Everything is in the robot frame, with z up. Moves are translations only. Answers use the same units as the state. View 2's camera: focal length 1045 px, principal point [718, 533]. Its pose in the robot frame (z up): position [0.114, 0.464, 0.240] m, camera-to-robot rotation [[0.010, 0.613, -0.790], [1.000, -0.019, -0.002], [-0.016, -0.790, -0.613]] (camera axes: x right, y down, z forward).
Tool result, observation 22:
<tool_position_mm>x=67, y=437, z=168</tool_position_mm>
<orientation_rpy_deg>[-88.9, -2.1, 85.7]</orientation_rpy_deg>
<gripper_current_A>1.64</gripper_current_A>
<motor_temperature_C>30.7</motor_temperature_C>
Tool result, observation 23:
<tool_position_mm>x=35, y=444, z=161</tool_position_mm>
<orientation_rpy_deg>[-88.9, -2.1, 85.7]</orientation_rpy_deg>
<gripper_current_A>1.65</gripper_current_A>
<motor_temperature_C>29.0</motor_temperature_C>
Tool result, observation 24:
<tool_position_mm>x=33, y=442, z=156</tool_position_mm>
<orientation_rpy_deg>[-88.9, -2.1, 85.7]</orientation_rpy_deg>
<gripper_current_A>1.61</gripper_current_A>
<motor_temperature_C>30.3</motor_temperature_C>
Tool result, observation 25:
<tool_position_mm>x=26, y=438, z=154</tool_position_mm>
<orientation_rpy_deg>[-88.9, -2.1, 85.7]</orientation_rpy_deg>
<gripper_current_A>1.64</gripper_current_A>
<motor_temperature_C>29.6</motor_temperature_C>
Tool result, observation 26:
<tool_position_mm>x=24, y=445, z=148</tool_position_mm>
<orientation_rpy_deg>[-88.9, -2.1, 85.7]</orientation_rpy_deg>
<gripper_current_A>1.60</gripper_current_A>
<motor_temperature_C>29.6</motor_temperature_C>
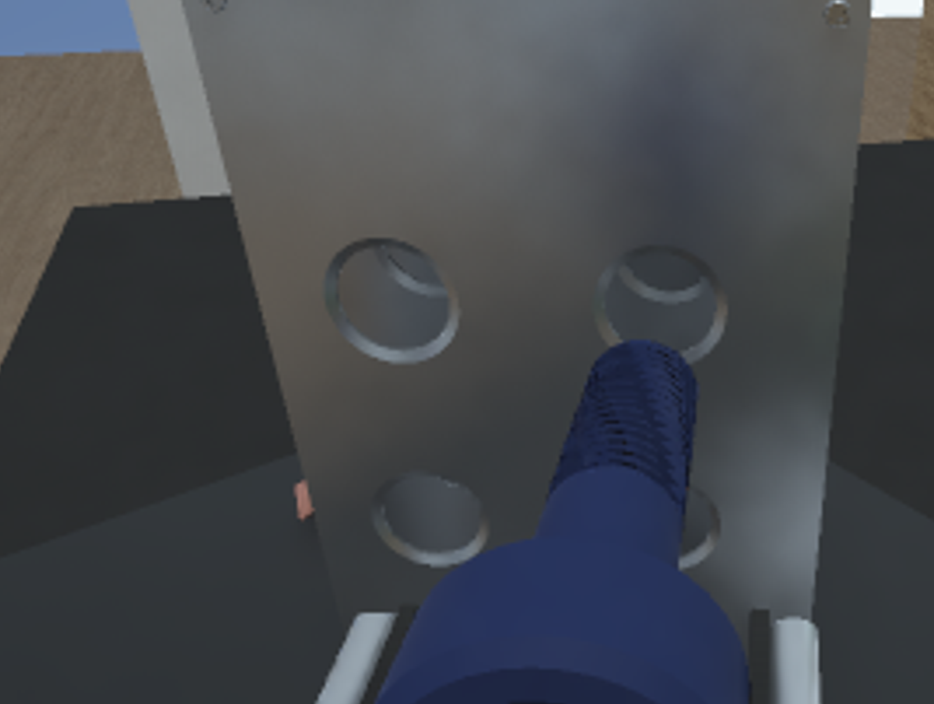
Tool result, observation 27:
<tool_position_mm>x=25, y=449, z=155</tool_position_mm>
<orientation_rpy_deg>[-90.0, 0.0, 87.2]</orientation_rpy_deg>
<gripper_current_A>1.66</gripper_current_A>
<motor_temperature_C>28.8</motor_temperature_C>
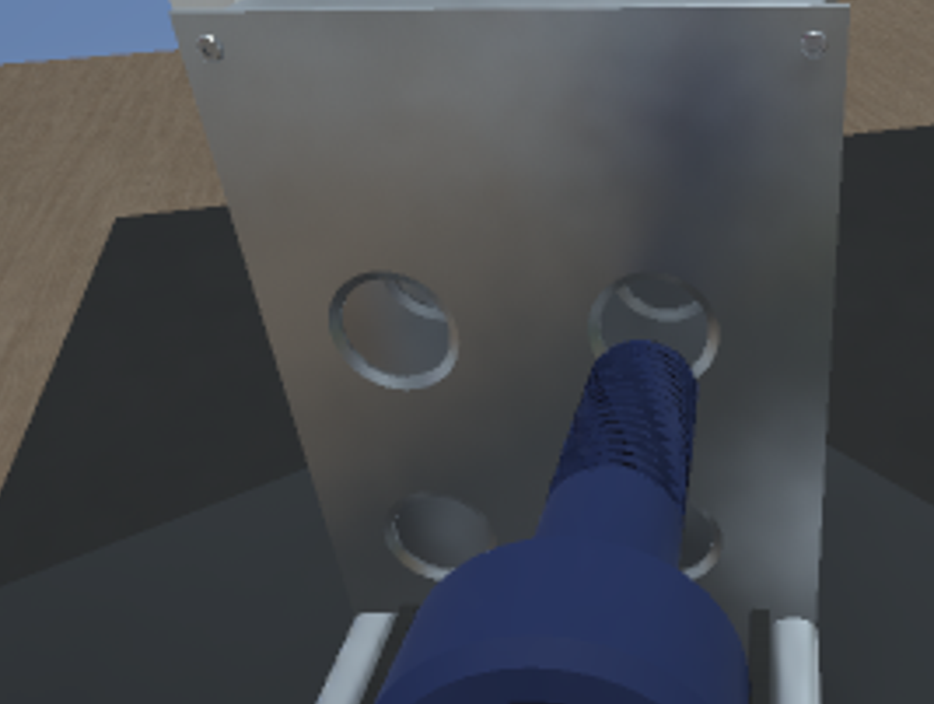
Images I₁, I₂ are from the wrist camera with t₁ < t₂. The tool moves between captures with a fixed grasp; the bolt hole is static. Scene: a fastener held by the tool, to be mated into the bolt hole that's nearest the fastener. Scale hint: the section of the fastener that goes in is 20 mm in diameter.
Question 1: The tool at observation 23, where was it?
x=35, y=444, z=161
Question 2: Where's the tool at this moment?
x=25, y=449, z=155
